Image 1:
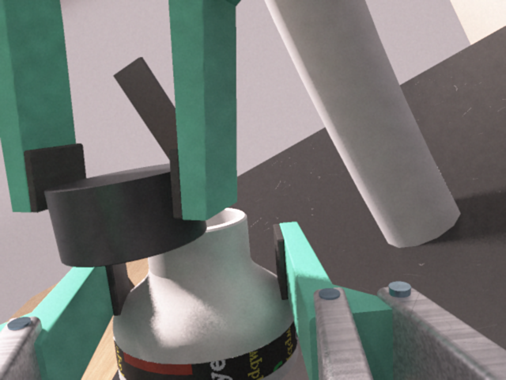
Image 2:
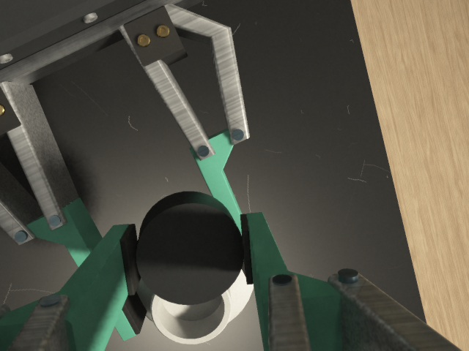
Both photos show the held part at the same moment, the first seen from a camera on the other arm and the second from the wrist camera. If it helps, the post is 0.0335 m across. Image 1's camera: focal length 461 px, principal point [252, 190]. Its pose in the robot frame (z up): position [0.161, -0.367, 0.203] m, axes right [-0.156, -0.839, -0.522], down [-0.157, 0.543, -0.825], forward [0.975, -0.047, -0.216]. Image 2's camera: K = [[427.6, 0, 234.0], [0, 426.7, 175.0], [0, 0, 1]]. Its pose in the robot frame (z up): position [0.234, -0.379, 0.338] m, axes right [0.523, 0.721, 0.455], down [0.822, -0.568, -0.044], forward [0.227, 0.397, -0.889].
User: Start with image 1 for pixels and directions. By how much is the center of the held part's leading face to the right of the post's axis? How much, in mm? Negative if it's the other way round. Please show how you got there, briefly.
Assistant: Leading end at [136, 242], post at [195, 218]
Gap along the axis ≈ 1.7 mm
Pushed straight on, it lands at [137, 248]
Its miss has a component of 60.6 px to the left
Scale that way ≈ 3.44 px/mm
Offset = 60.6 / 3.44 = 17.6 mm
Final answer: -17.6
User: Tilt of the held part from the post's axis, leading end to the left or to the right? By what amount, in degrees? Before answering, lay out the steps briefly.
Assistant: Leading end at [136, 242]
10 mm back along its center line: [128, 205]
If it were straight, that would be at [131, 205]
The difference has a component of 3.1 px to the left
At about 3.96 px/mm, that's 3.1 / 3.96 = 0.8 mm
Its back end leans asin(0.8 / 10) = 5° that way, so its leading end points to the right
Final answer: right, 5 degrees
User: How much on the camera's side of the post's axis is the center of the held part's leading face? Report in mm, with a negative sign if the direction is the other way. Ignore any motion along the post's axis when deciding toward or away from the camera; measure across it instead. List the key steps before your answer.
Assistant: Image 1: leading end at [136, 242], post at [195, 218]
Image 2: leading end at [188, 237], post at [191, 309]
Let g be the gap along the axis, d the offset away from image 1's camera, and s the offset to the right in image 1
s ≈ -17.6 mm
In image 1 it looks -4.4 mm out along the axis: 0.98 g + 0.22 d + 0.01 s = -4.4
In image 2 it looks -2.1 mm across the axis (right is positive): 0.61 d - 0.79 s = -2.1
Solving: g = 1.6 mm, d = -26.2 mm
Final answer: +26.2
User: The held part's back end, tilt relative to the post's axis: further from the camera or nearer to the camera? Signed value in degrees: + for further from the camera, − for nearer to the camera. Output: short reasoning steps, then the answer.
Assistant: If it were straight, the held part would be seen about 75° from end-on
It's seen about 78° from end-on
Its back end leans 78 - 75 = 3° further from the camera, so its leading end points nearer to the camera
Final answer: +3
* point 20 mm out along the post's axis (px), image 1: [189, 158]
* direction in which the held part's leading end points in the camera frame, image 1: [0.17, 0.97, 0.15]
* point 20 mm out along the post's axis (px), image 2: [190, 337]
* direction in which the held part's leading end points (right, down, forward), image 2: [-0.16, -0.20, 0.97]
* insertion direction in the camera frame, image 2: [-0.08, -0.22, 0.97]
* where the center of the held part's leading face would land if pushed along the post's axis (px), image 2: [188, 236]
